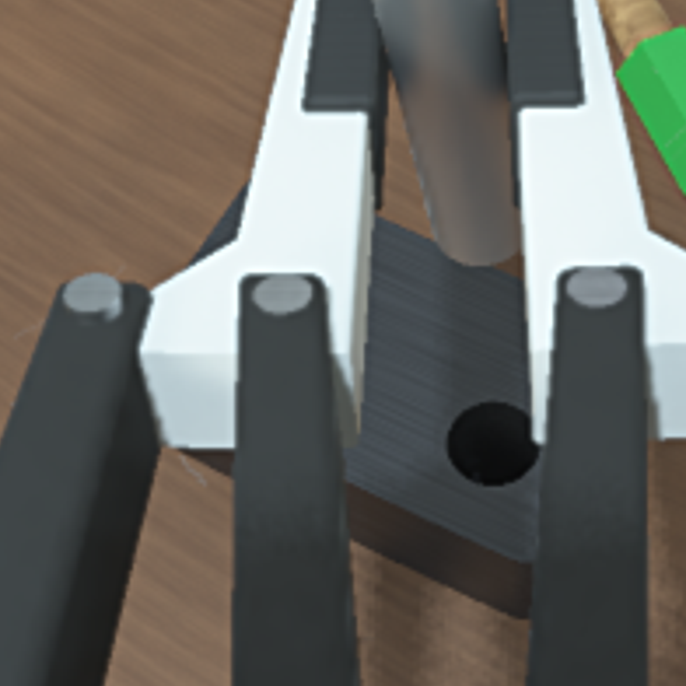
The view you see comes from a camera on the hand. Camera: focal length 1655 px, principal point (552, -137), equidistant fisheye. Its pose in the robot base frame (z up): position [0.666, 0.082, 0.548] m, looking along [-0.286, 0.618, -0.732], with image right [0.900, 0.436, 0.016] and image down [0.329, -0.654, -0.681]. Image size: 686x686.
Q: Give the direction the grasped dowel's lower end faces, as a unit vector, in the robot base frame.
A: [0.07, 0.05, -1.00]
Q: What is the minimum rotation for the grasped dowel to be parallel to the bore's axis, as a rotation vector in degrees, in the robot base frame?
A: [-3, 4, 0]
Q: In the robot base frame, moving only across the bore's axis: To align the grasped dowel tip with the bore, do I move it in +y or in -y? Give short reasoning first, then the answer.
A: Move right ≈ 0.3 mm, along [0.87, 0.48, 0.00]
Move away from the camera ≈ 3.4 mm, along [-0.48, 0.87, 0.00]
y: 0.3 × 0.48 + 3.4 × 0.87 = 3.1 mm
So: +y
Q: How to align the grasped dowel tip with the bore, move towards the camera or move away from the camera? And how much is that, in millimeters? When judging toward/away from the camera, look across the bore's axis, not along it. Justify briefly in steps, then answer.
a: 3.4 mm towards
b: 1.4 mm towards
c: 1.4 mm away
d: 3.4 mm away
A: Lower end at (483, 227), bore at (493, 443)
Gap along the axis ≈ 75.4 mm
Pushed straight in, it lands at (492, 462)
Its miss has a component of 19.2 px towards the camera
Scale that way ≈ 5.68 px/mm
Offset = 19.2 / 5.68 = 3.4 mm
So: d
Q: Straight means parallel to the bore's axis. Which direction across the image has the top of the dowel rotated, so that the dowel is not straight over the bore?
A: Left
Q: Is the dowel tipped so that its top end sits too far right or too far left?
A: left
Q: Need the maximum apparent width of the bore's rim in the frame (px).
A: 94 px
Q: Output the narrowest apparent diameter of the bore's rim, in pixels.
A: 85 px
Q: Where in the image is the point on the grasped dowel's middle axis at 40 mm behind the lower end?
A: (443, 33)
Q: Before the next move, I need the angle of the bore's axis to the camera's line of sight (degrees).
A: 23°
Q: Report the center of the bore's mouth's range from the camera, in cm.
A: 27.0 cm
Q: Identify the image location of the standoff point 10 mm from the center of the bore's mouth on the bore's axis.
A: (492, 418)
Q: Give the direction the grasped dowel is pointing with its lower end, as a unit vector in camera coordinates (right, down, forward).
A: [0.07, 0.66, 0.74]
